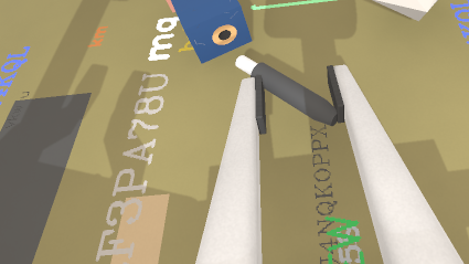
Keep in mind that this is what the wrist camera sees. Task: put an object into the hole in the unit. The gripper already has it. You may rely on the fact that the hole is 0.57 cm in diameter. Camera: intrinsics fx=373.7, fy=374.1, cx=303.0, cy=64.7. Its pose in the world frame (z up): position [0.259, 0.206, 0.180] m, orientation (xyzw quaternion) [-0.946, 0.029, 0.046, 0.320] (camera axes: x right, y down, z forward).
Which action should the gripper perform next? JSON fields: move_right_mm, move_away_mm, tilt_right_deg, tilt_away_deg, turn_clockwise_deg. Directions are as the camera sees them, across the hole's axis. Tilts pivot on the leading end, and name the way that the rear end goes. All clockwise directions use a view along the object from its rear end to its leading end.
{"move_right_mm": -0.3, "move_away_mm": 0.7, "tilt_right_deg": -24, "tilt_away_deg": 0, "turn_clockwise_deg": 0}
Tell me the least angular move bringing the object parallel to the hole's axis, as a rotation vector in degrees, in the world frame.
[2, 1, -24]
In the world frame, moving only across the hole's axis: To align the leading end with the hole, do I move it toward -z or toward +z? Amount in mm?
0.8 mm -z
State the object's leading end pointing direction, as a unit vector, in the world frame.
[-0.76, 0.64, -0.03]
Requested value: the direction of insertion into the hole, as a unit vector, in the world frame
[-0.44, 0.90, 0.00]
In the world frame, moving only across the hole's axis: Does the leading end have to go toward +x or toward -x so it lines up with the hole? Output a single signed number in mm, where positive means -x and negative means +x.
0.2
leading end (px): (239, 60)
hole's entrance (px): (224, 35)
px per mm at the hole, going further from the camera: 1.6
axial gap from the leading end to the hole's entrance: 17.4 mm
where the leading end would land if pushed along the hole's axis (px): (224, 33)
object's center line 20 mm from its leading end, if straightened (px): (258, 95)
